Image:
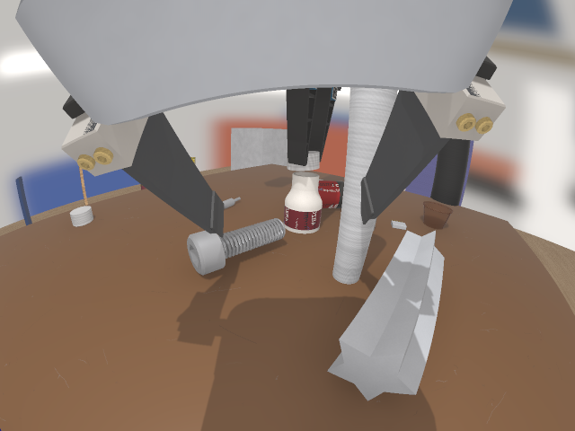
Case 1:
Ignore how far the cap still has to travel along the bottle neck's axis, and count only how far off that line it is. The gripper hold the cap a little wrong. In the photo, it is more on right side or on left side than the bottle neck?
Left side
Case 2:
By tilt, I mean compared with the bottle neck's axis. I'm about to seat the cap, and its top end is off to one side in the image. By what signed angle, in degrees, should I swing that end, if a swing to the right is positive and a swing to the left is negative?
6.6°
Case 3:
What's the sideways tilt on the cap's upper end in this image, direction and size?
Left, 6.6°
